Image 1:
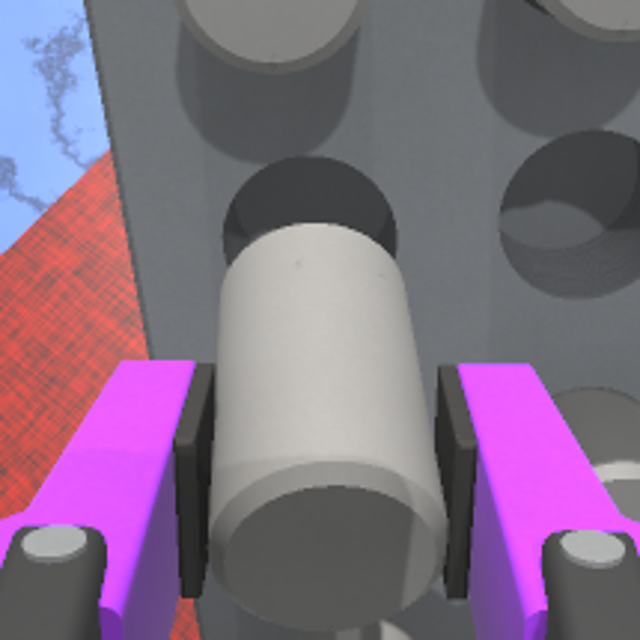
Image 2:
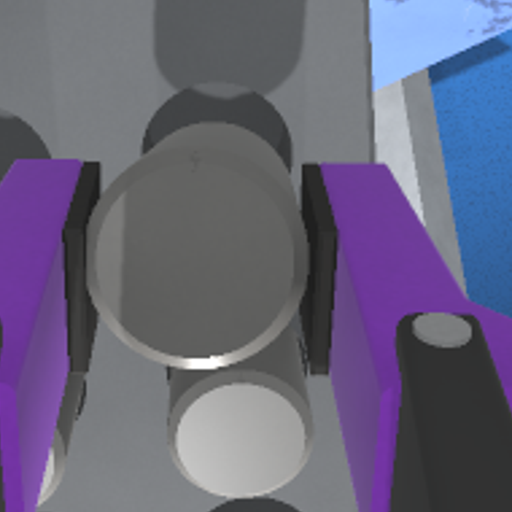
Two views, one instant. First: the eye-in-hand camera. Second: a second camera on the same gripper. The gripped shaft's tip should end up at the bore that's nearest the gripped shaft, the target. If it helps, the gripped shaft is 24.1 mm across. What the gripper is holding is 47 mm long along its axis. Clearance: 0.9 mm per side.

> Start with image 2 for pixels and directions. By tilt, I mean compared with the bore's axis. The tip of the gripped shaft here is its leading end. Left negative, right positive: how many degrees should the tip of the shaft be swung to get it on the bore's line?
-3°
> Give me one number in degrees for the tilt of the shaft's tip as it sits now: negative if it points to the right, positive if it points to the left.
-3°
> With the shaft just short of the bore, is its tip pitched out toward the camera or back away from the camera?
Back away from the camera
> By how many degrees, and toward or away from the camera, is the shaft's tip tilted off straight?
12 degrees, away from the camera.
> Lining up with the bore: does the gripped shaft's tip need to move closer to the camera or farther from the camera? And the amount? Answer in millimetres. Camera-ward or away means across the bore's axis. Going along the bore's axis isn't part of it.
closer, 0.2 mm
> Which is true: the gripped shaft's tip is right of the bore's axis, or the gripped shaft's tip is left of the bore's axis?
left
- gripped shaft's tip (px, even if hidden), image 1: (312, 297)
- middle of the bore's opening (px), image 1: (310, 242)
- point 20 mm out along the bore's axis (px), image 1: (307, 292)
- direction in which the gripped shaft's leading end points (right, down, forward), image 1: [-0.06, -0.62, 0.78]
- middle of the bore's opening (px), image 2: (217, 156)
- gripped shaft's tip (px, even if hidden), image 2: (213, 201)
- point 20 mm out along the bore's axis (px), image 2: (218, 195)
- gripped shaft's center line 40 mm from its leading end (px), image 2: (198, 250)
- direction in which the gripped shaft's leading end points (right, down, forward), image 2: [0.04, -0.12, 0.99]
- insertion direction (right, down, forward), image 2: [-0.01, -0.32, 0.95]
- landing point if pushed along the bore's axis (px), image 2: (212, 157)
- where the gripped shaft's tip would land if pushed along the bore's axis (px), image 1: (314, 240)
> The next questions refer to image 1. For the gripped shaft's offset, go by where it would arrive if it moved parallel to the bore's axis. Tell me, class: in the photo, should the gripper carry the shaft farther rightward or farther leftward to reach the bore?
It should carry it farther leftward.
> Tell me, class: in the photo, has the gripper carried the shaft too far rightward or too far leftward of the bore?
It has carried it too far rightward.
